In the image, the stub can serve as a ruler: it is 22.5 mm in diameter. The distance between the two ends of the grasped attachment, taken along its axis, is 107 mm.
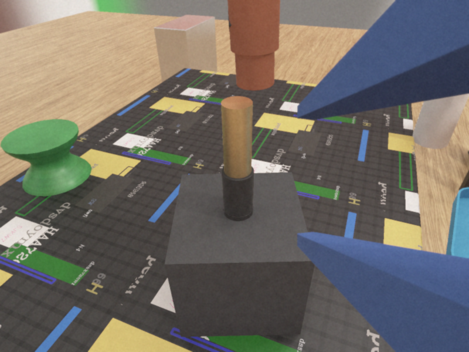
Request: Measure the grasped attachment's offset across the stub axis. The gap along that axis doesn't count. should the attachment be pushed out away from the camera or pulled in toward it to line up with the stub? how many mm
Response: pulled in toward the camera, 8.5 mm
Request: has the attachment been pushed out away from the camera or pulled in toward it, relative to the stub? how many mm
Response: pushed out away from the camera, 8.5 mm
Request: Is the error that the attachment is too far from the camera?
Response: Yes
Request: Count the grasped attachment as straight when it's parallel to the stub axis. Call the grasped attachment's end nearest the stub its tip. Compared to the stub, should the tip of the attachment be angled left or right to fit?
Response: Left.
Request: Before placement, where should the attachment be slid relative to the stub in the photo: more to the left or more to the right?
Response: It should be slid more to the left.
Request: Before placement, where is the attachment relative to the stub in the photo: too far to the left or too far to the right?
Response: It's too far to the right.
